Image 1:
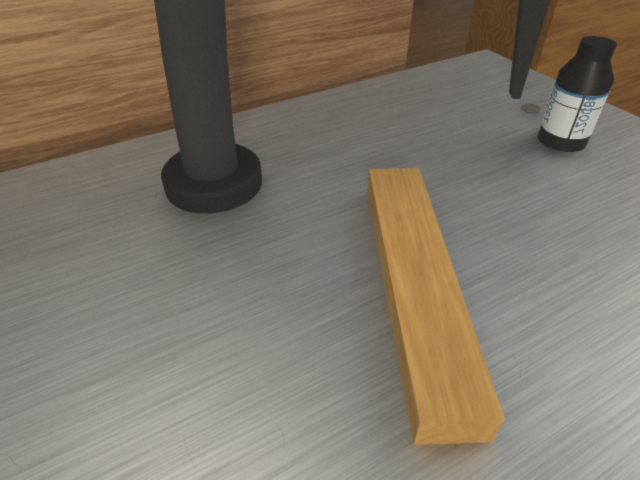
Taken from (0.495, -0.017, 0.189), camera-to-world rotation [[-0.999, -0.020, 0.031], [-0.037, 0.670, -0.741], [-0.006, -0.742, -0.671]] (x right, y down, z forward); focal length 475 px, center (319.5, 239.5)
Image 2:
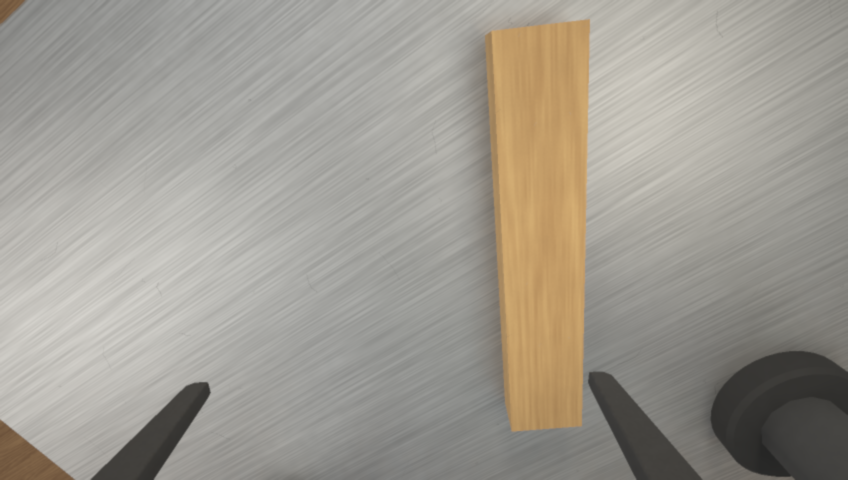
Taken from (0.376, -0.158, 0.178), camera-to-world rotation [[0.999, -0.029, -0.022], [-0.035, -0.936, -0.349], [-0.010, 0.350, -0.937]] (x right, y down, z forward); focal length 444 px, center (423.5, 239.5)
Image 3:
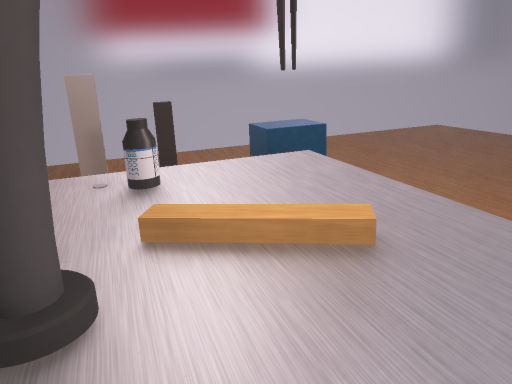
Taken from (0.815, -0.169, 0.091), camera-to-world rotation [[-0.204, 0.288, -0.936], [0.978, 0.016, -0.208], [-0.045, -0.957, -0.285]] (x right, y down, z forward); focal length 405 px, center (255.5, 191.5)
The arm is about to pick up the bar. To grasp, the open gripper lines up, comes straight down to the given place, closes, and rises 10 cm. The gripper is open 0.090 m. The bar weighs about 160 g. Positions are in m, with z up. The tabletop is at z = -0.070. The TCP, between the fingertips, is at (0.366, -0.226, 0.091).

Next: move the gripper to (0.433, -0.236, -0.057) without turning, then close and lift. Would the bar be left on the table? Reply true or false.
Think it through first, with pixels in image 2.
Open fingertips: (455, 223) and (618, 217)
Their height above the table: 0.013 m
Way in: clear.
The fingers overlap it by 0.013 m from their tips.
Width at the pads: 0.043 m
Once gripped, the pads press on it head-on.
Weight: about 160 g
Center of mass: (538, 251), 0.019 m horizontally from the middle of where it's gripped
The pads can hold that.
Answer: false
